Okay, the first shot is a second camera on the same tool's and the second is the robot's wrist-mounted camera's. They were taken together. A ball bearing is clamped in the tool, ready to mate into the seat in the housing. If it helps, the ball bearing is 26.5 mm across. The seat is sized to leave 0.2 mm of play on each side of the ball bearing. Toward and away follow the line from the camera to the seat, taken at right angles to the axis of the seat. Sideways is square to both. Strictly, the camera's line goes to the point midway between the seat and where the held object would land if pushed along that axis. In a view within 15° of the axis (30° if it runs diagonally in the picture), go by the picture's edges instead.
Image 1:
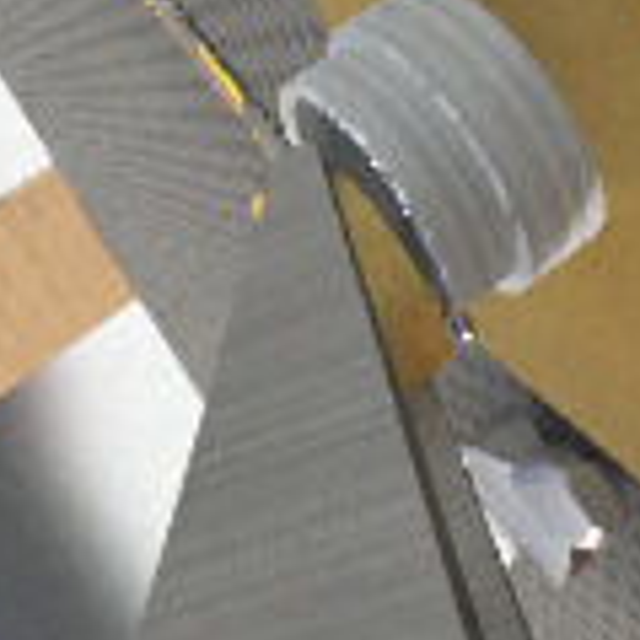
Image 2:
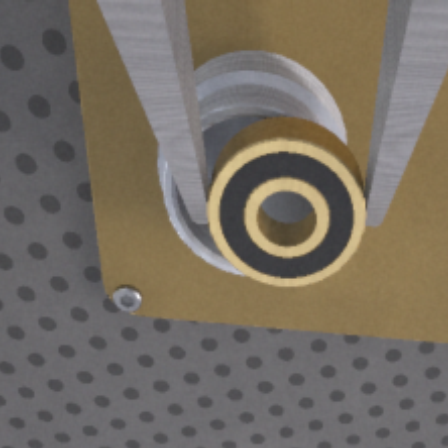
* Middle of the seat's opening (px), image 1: (360, 204)
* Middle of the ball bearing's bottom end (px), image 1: (377, 259)
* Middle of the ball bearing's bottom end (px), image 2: (287, 196)
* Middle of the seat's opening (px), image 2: (252, 199)
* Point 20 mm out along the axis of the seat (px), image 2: (247, 258)
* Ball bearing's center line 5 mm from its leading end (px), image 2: (287, 210)
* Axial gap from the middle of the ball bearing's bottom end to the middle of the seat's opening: 1 mm
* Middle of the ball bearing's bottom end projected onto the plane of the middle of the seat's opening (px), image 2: (287, 192)
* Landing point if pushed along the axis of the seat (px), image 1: (387, 251)
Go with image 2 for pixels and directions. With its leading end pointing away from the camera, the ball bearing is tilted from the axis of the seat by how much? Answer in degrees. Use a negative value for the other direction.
-2
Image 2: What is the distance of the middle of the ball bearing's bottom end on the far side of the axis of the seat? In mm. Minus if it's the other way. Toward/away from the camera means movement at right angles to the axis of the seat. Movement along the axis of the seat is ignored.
-2
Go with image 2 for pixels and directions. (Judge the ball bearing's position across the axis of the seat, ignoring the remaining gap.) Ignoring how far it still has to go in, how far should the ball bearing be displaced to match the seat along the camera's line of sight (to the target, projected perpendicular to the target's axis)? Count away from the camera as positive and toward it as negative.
+2 mm
